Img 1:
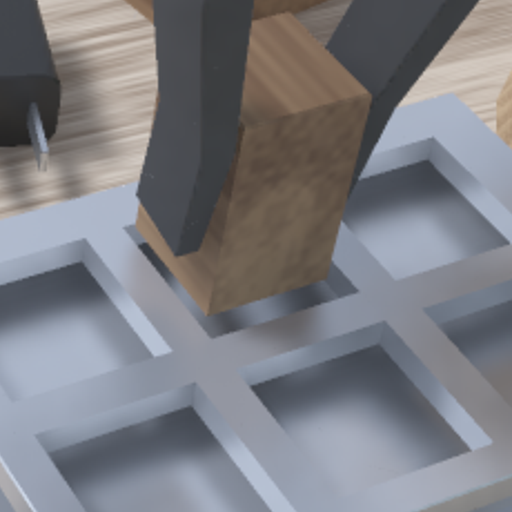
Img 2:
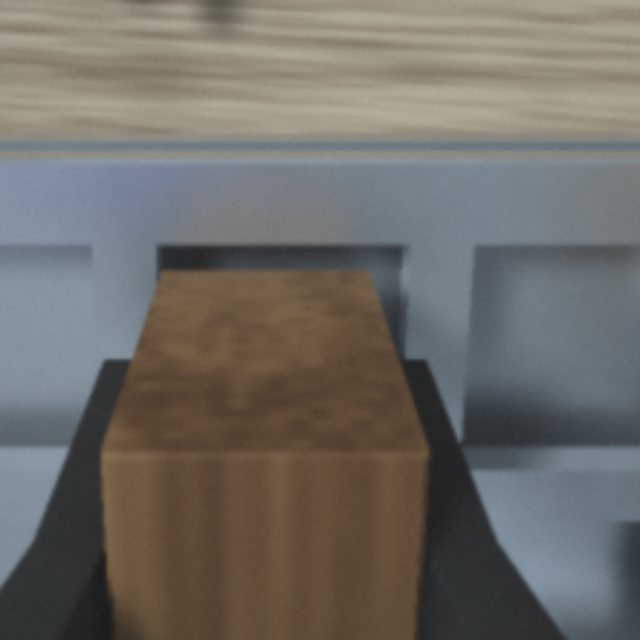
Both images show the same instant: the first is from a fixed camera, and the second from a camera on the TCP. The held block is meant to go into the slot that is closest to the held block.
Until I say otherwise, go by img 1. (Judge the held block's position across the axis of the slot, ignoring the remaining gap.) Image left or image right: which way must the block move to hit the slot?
Image right

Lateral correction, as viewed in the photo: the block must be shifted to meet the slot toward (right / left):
Right

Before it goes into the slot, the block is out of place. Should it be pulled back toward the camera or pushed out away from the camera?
Pushed out
